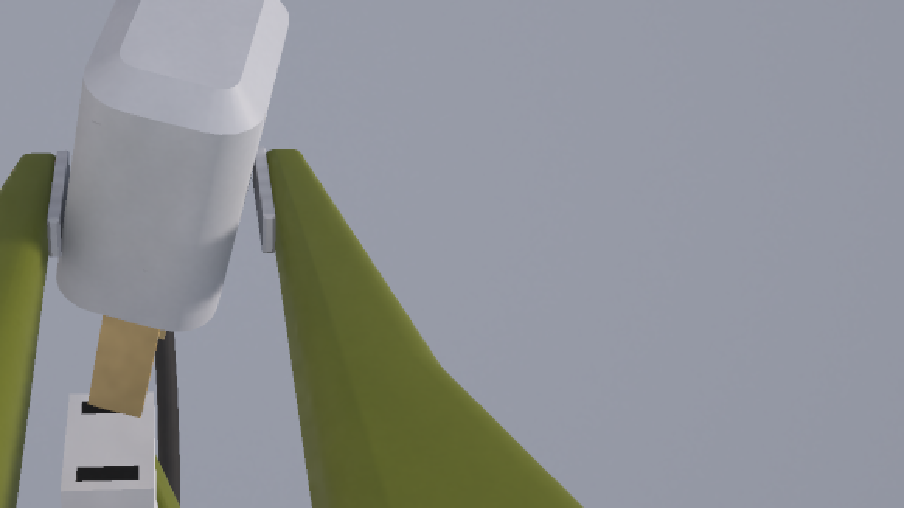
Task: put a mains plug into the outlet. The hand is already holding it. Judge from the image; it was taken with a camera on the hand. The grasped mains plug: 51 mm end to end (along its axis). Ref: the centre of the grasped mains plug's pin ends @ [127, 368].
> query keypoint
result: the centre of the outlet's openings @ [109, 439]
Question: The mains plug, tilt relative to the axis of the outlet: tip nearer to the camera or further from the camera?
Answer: further
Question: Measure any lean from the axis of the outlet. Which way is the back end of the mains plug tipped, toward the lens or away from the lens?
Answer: Toward the lens
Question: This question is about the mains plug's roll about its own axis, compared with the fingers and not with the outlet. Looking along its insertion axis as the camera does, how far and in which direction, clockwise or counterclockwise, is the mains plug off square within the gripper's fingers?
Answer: It's 13° clockwise off square in the fingers.
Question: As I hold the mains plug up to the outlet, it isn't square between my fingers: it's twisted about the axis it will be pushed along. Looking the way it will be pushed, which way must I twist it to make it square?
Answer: Counterclockwise
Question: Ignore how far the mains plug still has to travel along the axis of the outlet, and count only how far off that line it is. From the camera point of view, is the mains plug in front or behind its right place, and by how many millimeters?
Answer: Behind, 1 mm
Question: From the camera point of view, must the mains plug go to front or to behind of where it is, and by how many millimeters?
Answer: To front, 1 mm
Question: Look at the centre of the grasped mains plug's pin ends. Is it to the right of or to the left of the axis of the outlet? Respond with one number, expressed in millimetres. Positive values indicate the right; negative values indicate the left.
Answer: +3
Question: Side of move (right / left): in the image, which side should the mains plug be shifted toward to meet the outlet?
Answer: Left
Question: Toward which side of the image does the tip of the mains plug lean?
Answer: Left
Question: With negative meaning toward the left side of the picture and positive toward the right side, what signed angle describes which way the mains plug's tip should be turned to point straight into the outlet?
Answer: +9°
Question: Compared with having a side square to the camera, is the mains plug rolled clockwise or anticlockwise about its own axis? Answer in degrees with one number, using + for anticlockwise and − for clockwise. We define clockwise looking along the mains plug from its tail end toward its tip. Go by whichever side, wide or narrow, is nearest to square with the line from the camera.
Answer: -5
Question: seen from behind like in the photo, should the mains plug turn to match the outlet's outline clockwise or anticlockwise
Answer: anticlockwise
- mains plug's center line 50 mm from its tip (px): [195, 25]
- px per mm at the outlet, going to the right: 8.3
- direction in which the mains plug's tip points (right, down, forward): [-0.17, 0.76, 0.63]
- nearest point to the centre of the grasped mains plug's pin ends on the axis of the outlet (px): [106, 375]
